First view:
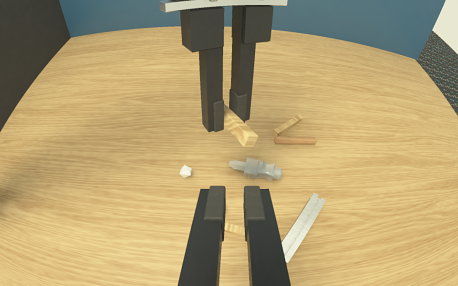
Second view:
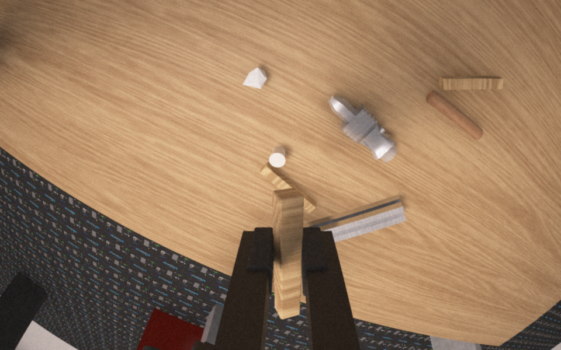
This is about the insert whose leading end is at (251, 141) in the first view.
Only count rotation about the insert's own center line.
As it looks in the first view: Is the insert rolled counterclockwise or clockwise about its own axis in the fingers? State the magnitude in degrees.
clockwise, 22°
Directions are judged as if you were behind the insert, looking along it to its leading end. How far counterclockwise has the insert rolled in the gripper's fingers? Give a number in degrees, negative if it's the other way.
22
